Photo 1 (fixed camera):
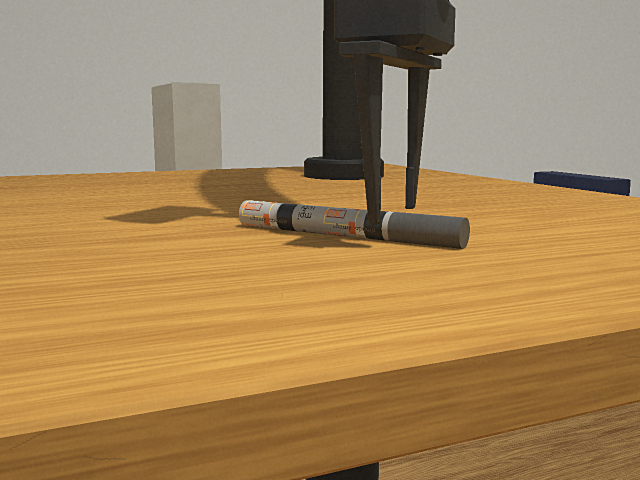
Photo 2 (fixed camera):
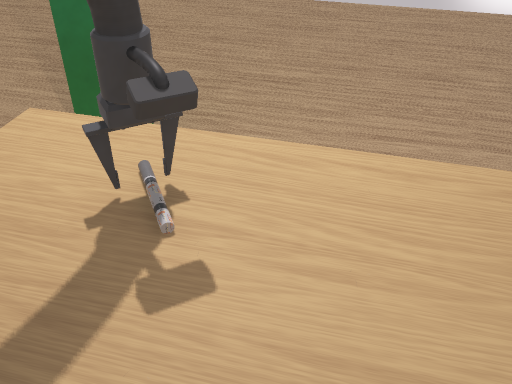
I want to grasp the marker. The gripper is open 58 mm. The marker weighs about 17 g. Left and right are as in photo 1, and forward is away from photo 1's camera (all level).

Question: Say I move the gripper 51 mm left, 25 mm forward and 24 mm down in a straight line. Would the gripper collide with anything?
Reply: Yes.
